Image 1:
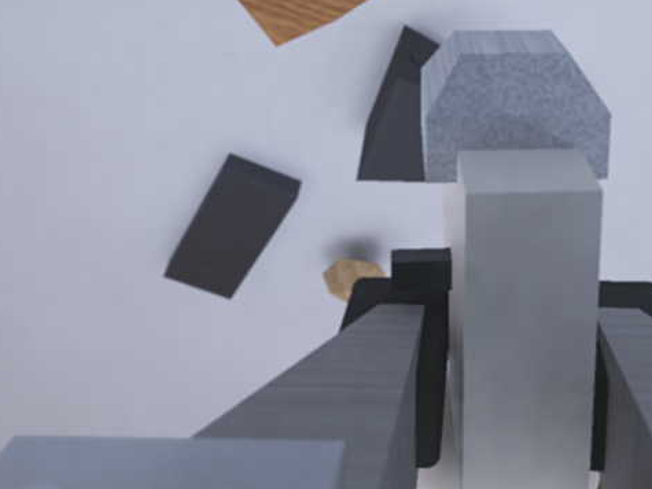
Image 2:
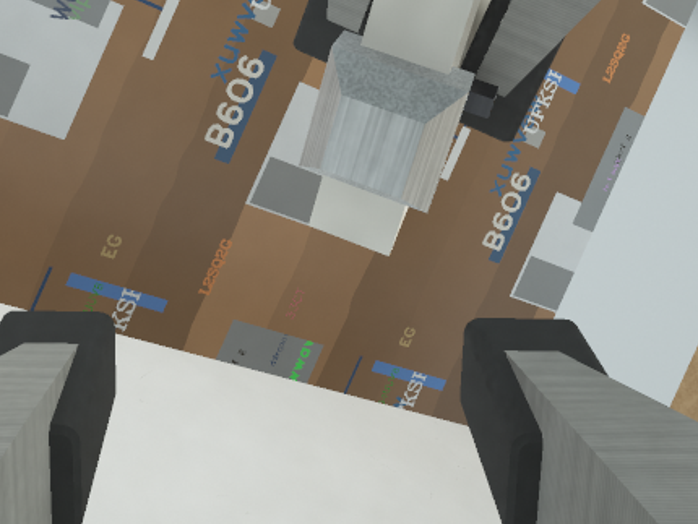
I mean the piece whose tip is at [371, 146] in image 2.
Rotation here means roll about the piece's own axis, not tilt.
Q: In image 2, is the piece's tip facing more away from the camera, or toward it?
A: Toward
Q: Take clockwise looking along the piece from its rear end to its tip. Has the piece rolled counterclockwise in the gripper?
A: No
